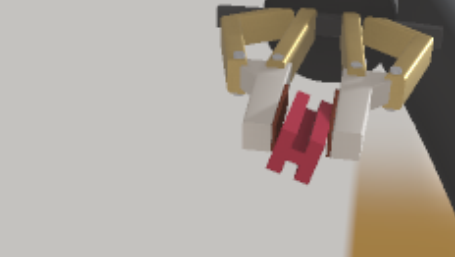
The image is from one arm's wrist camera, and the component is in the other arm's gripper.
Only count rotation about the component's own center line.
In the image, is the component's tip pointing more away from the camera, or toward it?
toward

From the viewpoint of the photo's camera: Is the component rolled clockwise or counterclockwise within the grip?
clockwise
